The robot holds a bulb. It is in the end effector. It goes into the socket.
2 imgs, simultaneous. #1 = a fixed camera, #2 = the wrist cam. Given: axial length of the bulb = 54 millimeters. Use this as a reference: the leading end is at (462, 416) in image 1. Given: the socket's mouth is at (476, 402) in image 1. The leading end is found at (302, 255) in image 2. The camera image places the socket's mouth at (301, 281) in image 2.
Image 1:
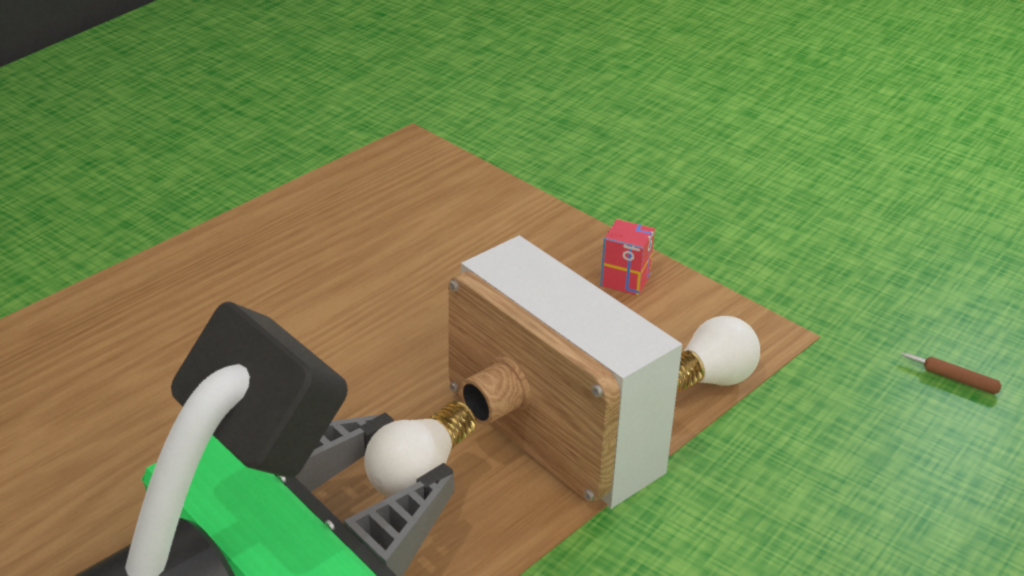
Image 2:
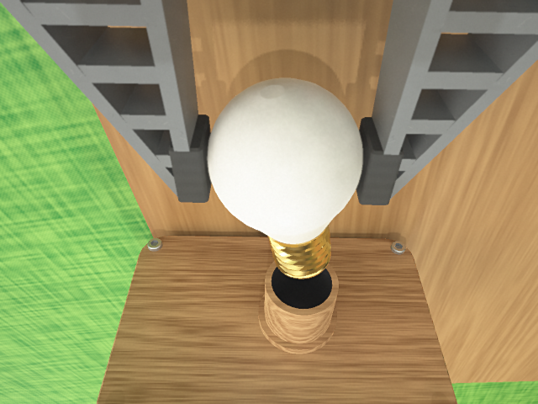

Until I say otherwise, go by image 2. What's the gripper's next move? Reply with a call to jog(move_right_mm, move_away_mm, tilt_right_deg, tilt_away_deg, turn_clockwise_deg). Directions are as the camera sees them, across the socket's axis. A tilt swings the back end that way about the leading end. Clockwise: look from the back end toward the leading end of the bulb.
jog(0.7, -3.7, 10, 3, 0)
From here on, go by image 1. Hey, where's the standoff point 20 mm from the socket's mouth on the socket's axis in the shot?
(440, 421)
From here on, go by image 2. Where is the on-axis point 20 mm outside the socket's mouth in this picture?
(307, 239)
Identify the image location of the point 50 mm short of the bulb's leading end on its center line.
(275, 110)
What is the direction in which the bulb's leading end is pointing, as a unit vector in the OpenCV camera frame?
[0.16, 0.67, 0.73]
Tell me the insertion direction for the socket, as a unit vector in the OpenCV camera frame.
[-0.02, 0.69, 0.72]
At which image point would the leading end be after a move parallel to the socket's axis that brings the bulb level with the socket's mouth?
(300, 271)
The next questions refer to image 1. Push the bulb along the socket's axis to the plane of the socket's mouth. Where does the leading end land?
(476, 408)
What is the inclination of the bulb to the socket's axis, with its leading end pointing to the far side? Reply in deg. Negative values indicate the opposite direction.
7.7
